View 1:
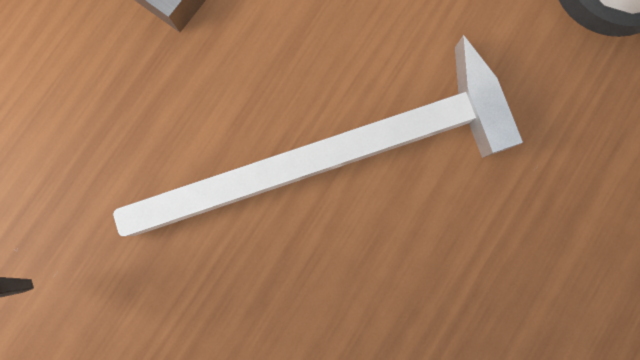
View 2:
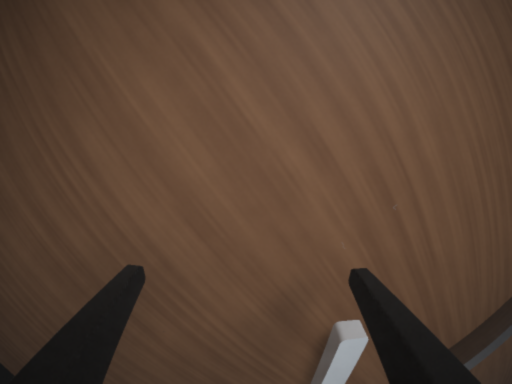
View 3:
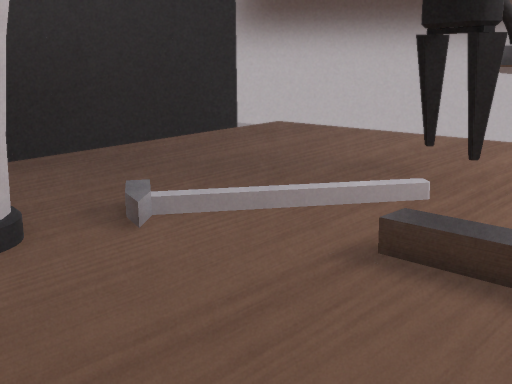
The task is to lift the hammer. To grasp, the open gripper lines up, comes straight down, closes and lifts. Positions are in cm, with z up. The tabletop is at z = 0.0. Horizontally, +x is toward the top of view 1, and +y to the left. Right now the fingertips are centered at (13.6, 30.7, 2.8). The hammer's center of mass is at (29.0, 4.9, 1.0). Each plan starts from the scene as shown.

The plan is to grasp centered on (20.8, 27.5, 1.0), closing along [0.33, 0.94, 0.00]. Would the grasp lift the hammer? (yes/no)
no

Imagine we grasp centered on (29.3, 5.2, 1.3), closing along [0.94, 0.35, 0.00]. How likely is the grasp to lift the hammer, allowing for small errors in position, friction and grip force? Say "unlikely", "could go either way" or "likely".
could go either way

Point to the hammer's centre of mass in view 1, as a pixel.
(452, 115)

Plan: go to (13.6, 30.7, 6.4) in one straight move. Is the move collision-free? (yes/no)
yes

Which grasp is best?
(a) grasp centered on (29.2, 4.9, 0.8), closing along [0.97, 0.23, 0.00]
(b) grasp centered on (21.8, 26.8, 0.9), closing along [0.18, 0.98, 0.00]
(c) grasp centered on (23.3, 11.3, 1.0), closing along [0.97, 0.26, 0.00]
(a)

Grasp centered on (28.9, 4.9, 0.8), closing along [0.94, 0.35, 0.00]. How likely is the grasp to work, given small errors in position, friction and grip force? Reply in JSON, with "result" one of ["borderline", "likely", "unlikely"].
{"result": "likely"}

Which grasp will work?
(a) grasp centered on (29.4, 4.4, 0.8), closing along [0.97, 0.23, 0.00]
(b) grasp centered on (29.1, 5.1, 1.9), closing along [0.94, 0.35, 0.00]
(a)

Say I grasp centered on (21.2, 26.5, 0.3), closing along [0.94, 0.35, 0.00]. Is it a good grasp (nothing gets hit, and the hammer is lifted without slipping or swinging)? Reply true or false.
false

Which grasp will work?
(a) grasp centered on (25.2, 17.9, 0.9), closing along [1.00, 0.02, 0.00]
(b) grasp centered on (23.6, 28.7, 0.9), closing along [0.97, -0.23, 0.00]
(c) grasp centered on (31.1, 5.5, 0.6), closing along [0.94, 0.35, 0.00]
(c)
